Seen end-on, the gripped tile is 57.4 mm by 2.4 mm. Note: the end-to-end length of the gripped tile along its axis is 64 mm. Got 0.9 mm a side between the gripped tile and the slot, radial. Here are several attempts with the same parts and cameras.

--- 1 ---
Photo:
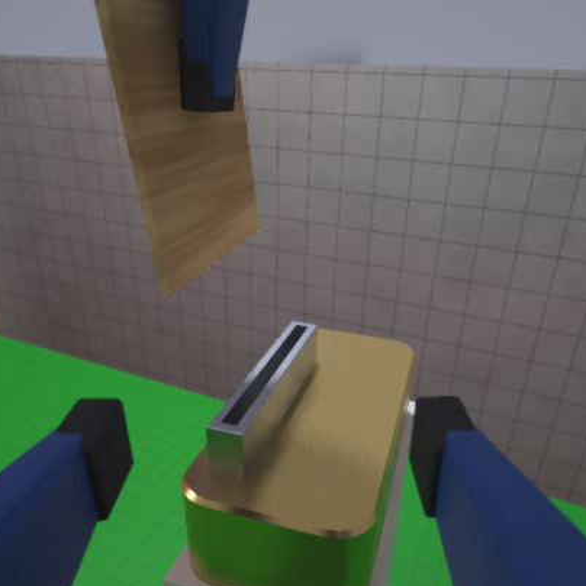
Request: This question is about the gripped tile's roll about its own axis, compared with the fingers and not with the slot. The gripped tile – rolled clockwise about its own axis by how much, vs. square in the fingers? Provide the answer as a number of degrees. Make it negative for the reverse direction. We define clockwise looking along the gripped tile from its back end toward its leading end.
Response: 0
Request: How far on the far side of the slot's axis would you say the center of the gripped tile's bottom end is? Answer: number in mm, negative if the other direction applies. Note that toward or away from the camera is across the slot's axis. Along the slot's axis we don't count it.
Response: 14.3
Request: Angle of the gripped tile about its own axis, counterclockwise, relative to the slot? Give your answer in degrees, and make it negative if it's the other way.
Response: 0
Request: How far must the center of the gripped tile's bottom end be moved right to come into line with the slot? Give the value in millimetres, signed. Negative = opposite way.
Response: 14.2
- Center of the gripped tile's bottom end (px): (218, 257)
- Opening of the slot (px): (271, 366)

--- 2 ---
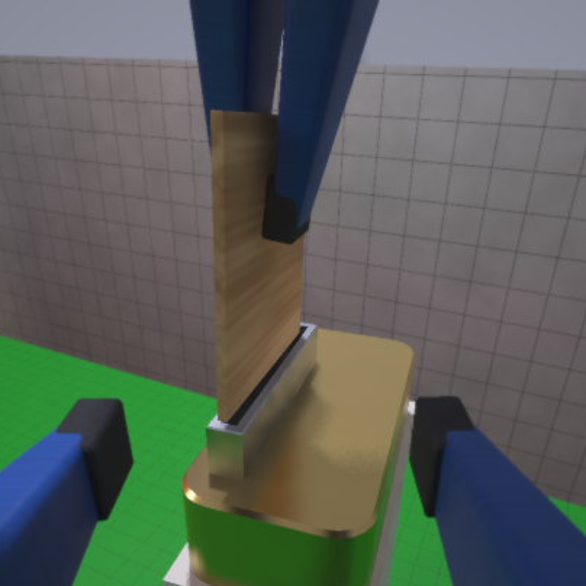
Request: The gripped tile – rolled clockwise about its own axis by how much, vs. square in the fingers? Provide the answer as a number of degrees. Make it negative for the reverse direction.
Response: 0
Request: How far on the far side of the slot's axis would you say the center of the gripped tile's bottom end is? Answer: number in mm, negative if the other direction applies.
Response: -4.6
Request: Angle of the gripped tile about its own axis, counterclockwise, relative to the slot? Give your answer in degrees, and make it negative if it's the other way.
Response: 1
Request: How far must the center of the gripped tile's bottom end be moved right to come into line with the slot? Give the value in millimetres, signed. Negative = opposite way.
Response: 1.7
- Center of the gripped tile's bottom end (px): (265, 368)
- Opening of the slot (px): (271, 366)

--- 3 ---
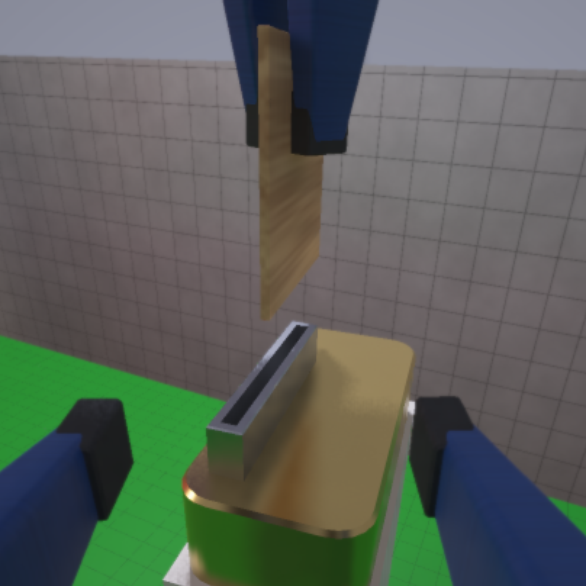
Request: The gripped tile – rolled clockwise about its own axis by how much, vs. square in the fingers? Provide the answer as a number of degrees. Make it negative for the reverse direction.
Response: -31
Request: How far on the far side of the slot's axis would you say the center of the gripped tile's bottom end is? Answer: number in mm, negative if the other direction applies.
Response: 19.1
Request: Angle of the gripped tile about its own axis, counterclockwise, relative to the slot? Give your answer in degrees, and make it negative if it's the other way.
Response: 3
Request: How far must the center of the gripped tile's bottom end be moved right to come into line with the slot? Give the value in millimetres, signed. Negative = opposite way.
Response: -6.2
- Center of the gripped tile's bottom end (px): (294, 283)
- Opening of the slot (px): (271, 366)

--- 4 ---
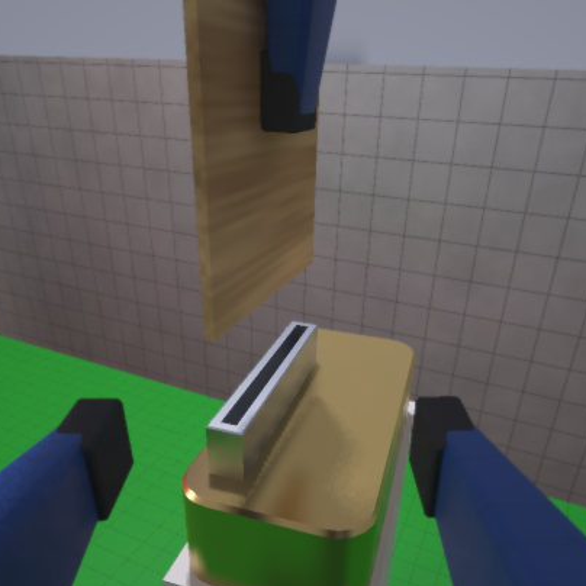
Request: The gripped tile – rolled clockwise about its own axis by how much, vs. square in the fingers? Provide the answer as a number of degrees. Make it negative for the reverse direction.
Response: 4
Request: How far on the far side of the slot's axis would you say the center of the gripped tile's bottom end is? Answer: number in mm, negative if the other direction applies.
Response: -8.1
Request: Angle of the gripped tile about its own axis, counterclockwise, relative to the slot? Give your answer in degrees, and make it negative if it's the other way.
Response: -4
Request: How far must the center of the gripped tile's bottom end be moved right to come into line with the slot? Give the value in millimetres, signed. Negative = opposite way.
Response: 0.9
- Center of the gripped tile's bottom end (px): (268, 294)
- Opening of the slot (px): (271, 366)

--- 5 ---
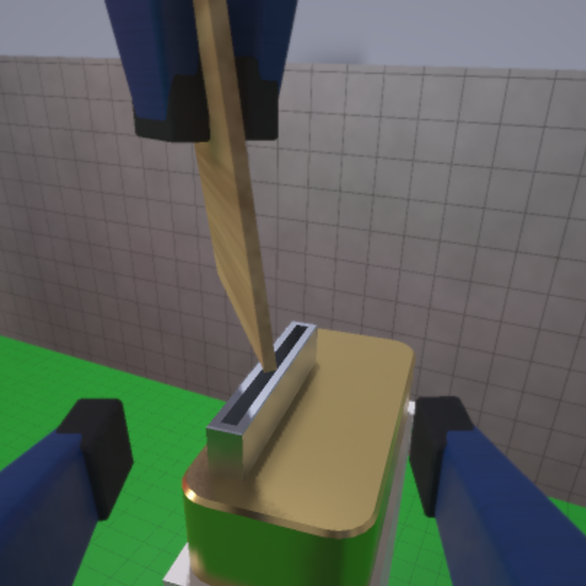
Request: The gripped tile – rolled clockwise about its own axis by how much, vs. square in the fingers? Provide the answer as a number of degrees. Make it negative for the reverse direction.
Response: 26
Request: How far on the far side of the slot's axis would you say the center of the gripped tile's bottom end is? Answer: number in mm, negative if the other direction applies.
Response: -16.9
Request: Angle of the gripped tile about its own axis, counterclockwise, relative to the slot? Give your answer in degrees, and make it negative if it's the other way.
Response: 34
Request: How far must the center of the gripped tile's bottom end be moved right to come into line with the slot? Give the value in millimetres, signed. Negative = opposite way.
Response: 7.6
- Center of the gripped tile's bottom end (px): (241, 313)
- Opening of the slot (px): (271, 366)

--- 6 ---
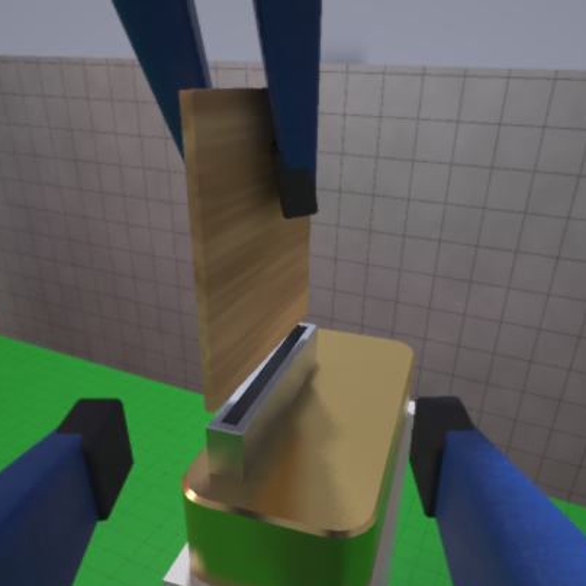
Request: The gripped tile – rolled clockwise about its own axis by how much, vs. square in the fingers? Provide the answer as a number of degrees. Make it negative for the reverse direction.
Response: 27
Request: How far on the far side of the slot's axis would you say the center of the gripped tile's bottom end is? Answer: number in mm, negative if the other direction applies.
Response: -6.3
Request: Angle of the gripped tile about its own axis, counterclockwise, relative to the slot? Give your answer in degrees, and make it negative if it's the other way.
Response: -4
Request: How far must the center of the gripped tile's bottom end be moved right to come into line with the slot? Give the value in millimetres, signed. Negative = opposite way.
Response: 1.9
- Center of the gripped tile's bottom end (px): (265, 354)
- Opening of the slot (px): (271, 366)

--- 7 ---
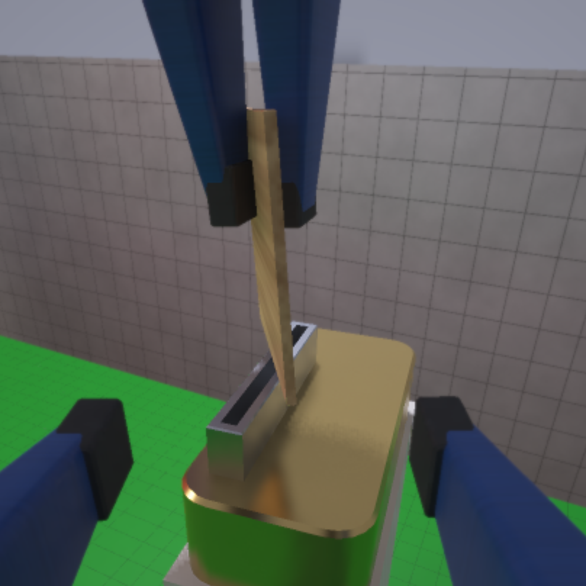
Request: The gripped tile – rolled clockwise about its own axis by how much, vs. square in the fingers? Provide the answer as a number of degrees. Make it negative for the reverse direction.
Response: -28
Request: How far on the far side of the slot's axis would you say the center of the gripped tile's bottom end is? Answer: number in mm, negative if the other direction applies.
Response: 2.6
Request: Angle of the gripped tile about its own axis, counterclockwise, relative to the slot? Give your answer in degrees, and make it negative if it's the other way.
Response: 28
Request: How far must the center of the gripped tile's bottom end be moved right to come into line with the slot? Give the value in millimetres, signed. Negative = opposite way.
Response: -1.0
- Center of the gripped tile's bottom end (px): (275, 354)
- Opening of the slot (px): (271, 366)

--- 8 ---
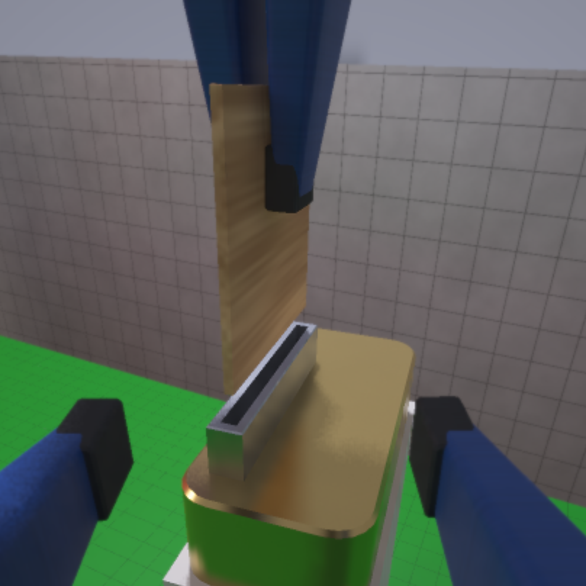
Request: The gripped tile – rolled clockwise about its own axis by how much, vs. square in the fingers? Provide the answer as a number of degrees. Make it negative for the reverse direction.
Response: 0
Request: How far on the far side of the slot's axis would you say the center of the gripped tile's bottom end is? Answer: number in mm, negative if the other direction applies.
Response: 0.0
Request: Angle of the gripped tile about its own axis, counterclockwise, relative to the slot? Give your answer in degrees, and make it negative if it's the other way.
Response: 0
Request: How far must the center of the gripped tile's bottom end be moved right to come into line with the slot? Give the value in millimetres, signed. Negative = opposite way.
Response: 0.0
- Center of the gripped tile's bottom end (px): (272, 343)
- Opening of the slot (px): (271, 366)
